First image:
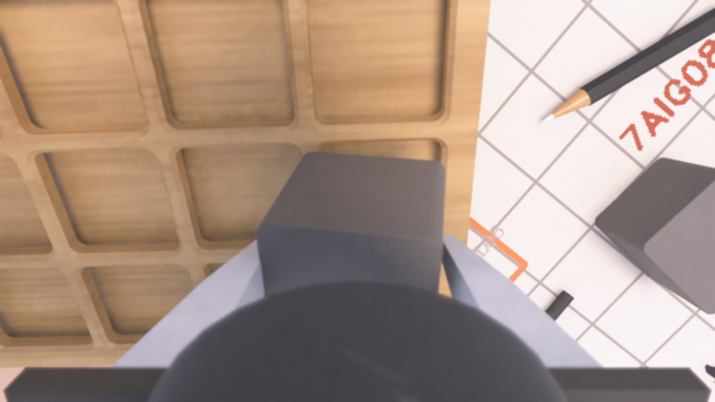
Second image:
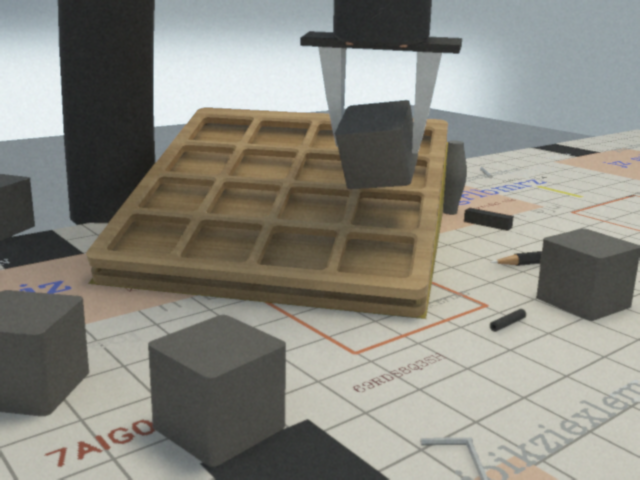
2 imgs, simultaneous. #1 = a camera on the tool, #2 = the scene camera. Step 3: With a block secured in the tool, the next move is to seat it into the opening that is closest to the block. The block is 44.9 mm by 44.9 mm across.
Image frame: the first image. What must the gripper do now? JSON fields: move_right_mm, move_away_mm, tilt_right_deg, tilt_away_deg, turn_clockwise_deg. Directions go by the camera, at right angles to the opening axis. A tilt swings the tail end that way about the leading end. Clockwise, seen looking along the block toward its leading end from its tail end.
{"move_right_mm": 3.7, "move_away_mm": 7.7, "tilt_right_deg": 10, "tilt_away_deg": 0, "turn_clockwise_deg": -2}

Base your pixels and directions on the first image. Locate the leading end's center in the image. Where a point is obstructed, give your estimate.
[371, 217]

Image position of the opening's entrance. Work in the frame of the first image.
[380, 198]

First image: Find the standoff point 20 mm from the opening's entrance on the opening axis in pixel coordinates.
[383, 227]

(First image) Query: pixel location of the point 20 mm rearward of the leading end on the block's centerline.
[361, 253]

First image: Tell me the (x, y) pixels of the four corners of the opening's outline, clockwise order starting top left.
[316, 145], [443, 141], [437, 245], [325, 249]

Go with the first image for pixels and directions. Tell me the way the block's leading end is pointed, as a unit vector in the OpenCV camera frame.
[0.17, -0.50, 0.85]

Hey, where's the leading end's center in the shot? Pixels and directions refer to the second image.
[383, 171]

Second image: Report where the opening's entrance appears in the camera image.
[387, 207]

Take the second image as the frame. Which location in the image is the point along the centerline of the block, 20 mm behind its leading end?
[378, 145]

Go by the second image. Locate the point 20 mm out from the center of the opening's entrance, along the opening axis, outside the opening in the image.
[387, 183]

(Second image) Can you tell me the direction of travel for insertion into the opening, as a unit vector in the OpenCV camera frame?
[0.04, 0.82, 0.57]

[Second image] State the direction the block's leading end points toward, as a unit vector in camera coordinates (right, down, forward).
[0.21, 0.82, 0.53]

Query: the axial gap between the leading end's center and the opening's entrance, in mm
25.4

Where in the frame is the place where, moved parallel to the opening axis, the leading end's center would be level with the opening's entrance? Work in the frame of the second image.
[382, 201]

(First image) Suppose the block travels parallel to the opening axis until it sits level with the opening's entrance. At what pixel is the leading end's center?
[369, 181]
